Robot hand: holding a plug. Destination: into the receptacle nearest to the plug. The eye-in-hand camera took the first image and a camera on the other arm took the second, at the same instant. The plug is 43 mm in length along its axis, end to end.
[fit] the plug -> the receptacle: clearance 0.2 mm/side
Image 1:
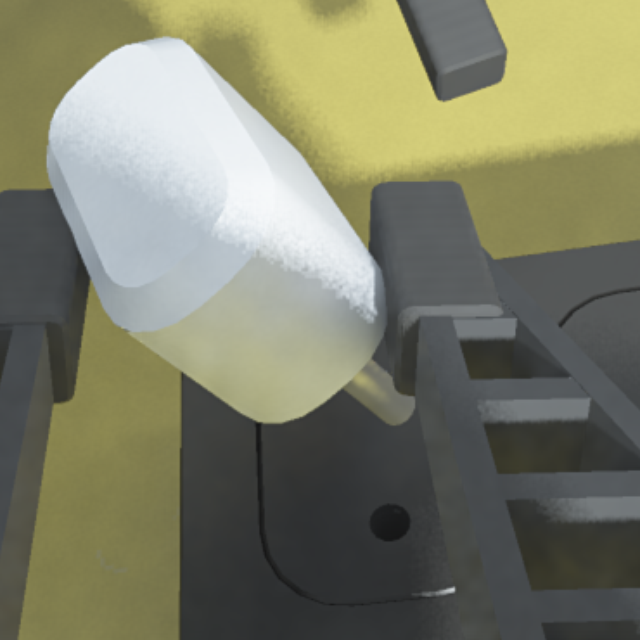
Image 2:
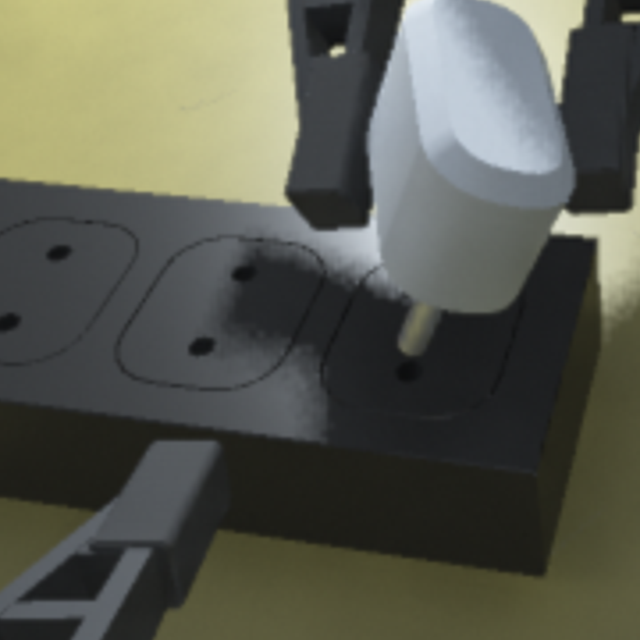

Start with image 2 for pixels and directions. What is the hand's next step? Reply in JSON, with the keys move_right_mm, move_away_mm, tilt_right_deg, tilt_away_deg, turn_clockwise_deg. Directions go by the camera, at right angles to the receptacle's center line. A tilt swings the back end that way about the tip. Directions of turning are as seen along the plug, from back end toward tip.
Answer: {"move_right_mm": 2.2, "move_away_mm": 5.2, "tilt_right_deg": -23, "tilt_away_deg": 9, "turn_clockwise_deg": 22}
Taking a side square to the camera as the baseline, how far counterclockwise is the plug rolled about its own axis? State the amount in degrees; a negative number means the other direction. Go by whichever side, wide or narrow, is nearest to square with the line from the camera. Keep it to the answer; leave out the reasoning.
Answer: +22
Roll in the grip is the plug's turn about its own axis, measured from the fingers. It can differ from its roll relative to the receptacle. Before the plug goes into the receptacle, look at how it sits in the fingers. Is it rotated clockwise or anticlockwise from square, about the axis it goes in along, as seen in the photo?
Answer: It's rotated anticlockwise from square.
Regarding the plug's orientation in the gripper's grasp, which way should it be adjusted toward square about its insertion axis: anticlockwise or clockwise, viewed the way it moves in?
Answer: Clockwise
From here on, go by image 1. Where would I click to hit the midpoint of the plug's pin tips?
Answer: [365, 354]
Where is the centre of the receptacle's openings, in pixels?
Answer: [382, 450]
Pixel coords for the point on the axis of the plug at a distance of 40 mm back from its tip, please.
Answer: [151, 173]
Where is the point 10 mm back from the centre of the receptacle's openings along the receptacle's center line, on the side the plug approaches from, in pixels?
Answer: [372, 407]
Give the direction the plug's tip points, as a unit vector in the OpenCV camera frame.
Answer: [0.58, 0.50, 0.65]
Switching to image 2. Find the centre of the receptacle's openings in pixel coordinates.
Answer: [425, 331]
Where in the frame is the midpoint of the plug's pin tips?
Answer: [404, 298]
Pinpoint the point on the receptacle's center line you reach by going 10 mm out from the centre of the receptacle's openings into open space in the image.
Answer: [416, 287]
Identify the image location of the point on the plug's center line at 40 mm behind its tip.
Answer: [488, 97]
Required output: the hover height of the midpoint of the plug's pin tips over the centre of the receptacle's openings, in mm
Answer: 13 mm
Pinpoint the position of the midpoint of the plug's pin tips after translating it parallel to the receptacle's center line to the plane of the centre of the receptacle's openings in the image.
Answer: [416, 355]
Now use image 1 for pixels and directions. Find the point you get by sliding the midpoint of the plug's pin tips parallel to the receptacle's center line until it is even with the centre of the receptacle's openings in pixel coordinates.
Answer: [377, 410]
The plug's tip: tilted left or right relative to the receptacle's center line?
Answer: right
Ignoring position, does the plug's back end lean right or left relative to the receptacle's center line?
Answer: left
